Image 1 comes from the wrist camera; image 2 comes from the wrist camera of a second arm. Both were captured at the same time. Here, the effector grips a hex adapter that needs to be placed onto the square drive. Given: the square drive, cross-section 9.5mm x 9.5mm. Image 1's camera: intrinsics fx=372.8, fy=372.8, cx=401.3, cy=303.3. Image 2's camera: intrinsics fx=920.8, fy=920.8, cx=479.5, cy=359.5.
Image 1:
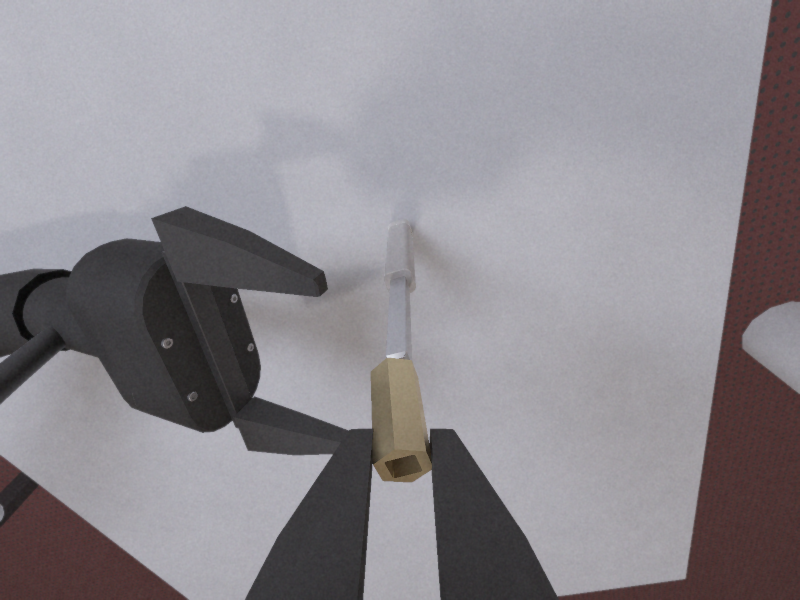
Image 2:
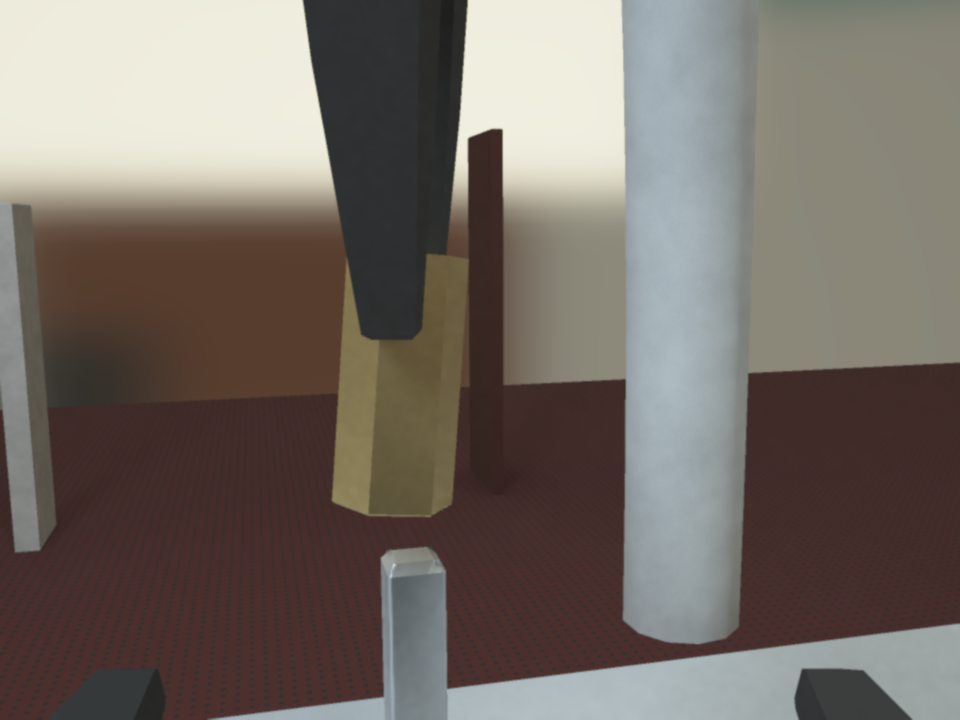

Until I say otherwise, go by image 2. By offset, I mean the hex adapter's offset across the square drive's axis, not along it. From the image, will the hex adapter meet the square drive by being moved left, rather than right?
No
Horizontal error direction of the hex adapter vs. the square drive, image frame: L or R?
L
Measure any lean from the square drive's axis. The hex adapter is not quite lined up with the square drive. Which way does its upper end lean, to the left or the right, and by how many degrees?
To the right, 5°
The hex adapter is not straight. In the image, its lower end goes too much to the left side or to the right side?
left
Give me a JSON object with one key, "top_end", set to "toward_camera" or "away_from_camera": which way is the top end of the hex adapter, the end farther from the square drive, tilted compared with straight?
{"top_end": "away_from_camera"}
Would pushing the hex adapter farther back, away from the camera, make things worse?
No
